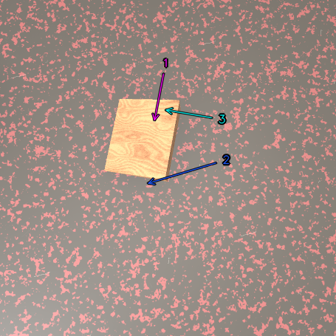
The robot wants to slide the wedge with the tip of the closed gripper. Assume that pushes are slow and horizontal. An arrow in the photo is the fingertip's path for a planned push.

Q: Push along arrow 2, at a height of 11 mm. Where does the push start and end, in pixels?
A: From [216, 162] to [148, 183]

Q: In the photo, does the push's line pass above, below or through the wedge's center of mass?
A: Below it

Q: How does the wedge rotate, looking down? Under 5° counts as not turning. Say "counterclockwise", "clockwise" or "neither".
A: clockwise
